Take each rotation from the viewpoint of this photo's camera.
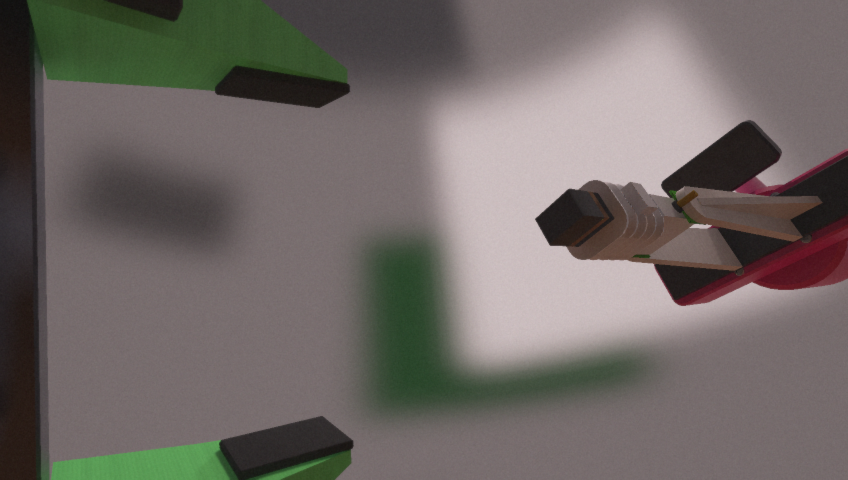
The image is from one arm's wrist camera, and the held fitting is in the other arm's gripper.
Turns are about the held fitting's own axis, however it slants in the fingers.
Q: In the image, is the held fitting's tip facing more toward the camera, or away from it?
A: toward

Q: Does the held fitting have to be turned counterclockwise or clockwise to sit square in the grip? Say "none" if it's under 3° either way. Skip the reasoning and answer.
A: clockwise
